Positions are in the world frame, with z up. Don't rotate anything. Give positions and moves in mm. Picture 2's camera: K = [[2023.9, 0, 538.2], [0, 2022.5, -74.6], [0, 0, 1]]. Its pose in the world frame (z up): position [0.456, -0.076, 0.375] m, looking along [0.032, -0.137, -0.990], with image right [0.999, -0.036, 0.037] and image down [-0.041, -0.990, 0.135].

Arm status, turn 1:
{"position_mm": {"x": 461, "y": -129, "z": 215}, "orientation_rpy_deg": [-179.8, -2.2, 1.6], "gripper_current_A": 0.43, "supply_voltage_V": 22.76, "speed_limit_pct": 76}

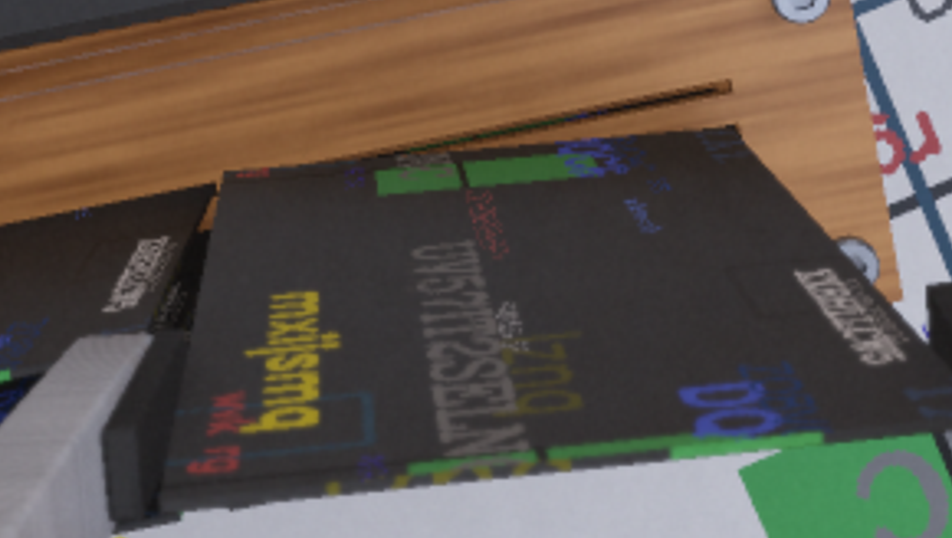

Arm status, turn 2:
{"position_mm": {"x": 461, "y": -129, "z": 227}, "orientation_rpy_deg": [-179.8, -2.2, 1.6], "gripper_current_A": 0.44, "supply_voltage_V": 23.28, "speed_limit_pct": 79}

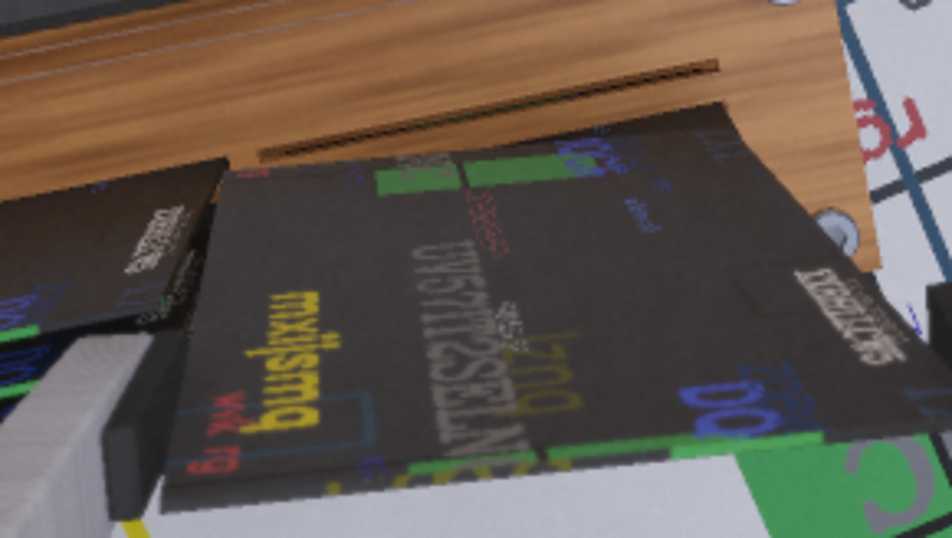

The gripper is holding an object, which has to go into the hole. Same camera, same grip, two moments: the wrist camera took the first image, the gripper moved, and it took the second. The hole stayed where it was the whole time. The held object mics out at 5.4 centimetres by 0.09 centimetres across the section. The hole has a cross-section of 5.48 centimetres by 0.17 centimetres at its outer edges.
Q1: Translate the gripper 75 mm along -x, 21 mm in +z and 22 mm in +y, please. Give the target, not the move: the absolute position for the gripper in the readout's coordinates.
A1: {"x": 386, "y": -107, "z": 248}
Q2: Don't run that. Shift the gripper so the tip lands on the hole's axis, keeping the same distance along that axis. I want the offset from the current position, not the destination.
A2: {"x": 1, "y": -1, "z": 0}
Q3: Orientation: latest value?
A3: [-179.8, -2.2, 1.6]
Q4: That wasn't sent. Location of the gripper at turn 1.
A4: {"x": 461, "y": -129, "z": 215}
